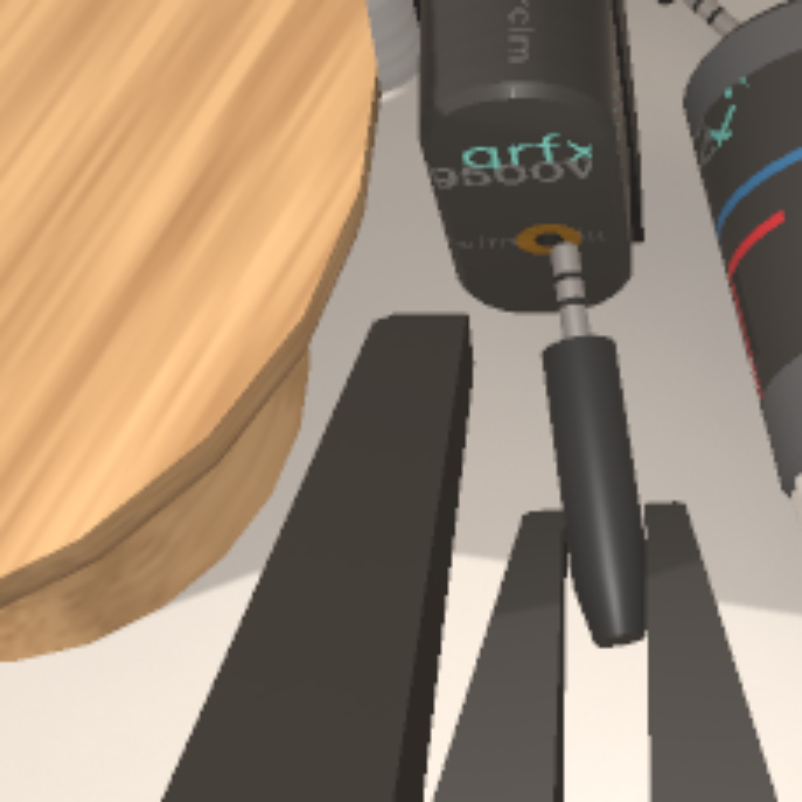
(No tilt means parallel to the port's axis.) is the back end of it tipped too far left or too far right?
right
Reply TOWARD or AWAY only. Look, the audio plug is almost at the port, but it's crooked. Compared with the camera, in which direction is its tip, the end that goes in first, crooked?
TOWARD
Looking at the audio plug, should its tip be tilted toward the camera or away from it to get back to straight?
away
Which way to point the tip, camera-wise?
Away from the camera.
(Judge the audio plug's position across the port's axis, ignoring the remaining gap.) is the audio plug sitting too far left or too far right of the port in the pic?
too far right
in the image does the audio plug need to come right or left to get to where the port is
left
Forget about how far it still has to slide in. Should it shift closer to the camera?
No
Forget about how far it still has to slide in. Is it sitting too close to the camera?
Yes
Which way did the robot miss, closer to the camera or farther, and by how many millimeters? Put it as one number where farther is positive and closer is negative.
-1.7 mm
